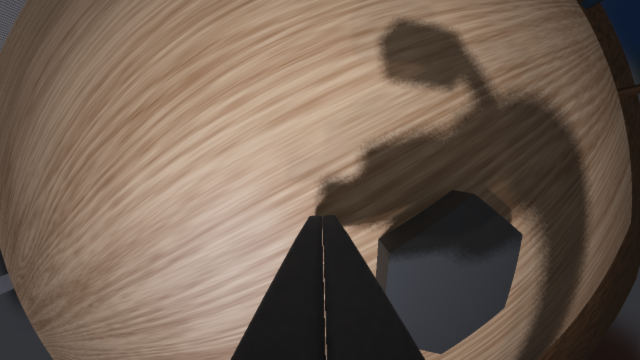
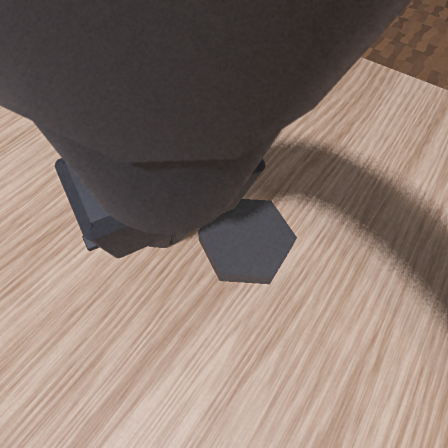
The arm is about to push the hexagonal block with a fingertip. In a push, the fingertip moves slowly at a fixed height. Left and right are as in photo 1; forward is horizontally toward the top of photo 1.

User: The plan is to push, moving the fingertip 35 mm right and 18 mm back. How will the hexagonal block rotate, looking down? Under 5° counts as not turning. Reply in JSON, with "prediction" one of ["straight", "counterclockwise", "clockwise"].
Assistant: {"prediction": "straight"}

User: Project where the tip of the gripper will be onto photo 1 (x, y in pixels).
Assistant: (398, 258)
